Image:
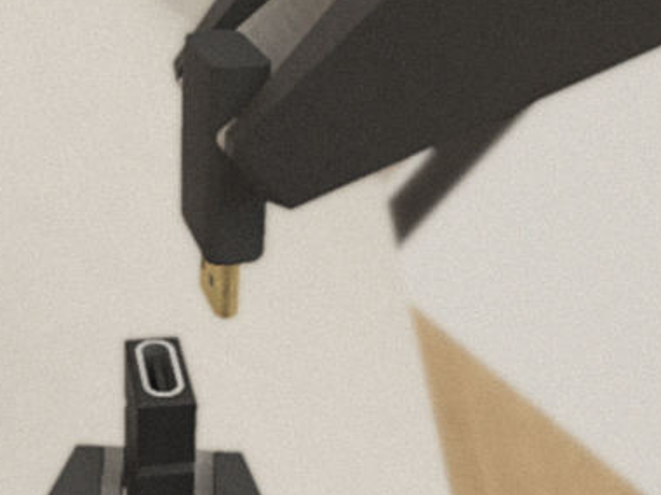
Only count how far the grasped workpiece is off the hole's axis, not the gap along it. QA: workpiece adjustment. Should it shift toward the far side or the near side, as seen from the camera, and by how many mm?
Near side, 1 mm

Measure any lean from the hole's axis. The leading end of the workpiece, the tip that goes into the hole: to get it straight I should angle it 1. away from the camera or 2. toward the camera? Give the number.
1

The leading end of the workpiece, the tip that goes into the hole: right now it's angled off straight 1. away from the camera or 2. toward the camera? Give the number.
2

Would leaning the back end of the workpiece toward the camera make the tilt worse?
No

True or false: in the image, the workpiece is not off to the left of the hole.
True

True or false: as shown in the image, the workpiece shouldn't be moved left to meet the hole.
False
